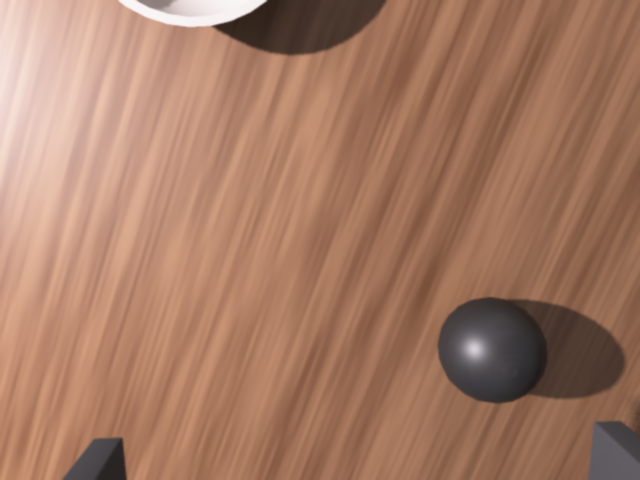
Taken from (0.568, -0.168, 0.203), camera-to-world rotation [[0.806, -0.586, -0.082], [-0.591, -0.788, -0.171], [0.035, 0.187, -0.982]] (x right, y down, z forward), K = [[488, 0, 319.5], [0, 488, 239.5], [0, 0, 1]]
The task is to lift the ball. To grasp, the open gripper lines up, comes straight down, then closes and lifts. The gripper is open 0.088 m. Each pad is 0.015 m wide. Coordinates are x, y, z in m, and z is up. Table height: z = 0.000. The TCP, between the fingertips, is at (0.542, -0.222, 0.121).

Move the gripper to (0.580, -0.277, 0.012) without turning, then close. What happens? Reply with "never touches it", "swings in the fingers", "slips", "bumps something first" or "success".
success
